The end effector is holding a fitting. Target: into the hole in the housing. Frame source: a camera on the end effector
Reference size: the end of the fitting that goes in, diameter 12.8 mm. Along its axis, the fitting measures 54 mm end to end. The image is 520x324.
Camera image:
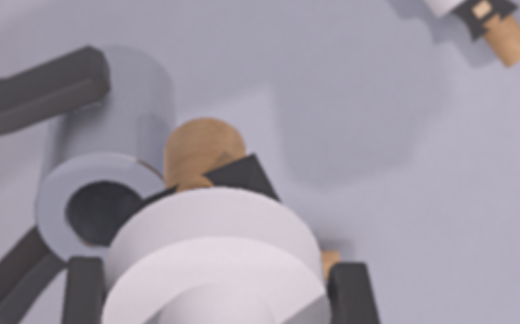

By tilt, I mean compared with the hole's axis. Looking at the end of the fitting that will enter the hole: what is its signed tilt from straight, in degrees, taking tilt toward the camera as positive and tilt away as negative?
3°
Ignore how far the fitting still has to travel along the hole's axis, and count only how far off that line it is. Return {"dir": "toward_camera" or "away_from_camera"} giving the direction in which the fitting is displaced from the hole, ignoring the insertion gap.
{"dir": "toward_camera"}
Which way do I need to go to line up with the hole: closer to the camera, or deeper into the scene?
Deeper into the scene.
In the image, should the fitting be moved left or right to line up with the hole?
Left
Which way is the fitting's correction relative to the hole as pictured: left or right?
Left
